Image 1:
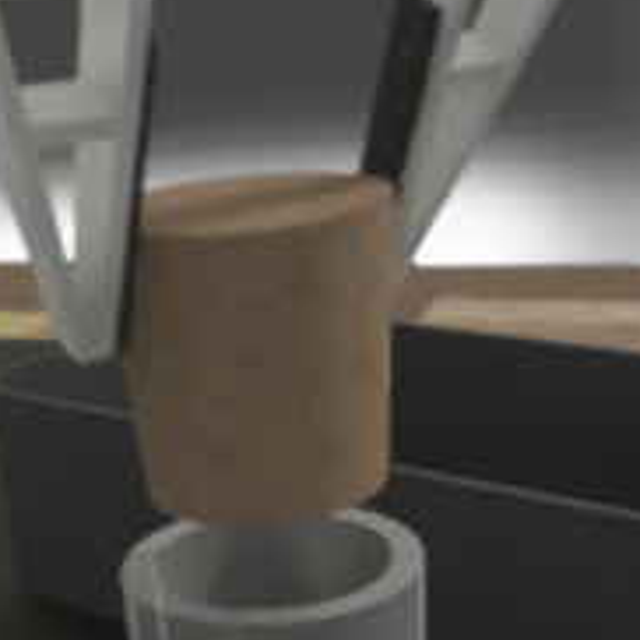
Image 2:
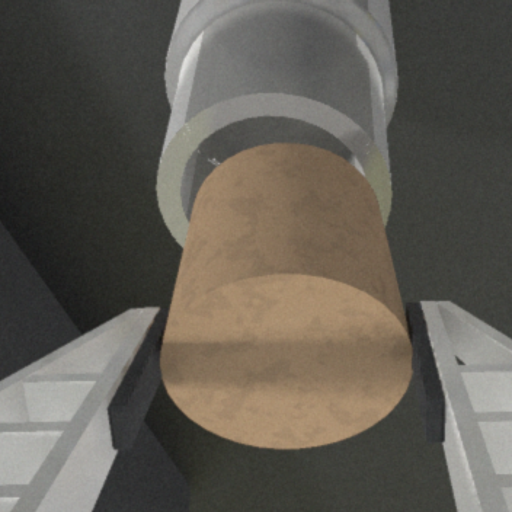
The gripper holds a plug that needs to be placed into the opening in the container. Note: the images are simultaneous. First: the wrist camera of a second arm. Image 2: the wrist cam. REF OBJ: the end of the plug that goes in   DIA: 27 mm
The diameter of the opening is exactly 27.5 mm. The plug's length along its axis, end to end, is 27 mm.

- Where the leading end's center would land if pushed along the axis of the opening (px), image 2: [289, 179]
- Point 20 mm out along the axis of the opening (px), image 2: [268, 290]
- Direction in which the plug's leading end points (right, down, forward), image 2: [-0.04, -0.71, 0.70]
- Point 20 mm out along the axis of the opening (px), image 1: [260, 378]
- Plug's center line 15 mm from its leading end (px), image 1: [254, 333]
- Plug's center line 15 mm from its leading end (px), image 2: [287, 298]
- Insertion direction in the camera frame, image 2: [-0.01, -0.71, 0.70]
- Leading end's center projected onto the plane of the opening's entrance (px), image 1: [274, 573]
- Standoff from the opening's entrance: 10.6 mm

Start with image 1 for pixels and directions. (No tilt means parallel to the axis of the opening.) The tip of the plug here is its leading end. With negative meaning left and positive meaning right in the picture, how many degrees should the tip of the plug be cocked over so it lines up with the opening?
-2°

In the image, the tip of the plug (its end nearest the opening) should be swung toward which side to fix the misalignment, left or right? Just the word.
left

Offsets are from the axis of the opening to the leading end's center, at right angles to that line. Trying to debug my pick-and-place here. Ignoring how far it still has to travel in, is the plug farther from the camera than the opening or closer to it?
Closer

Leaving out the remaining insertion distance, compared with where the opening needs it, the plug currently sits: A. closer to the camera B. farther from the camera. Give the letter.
A
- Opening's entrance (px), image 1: [272, 558]
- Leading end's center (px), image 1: [268, 479]
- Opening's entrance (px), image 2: [274, 199]
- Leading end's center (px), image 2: [287, 224]

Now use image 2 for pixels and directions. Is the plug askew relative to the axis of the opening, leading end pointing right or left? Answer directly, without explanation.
Left

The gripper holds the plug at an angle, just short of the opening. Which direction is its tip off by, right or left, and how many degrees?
Left, 2 degrees
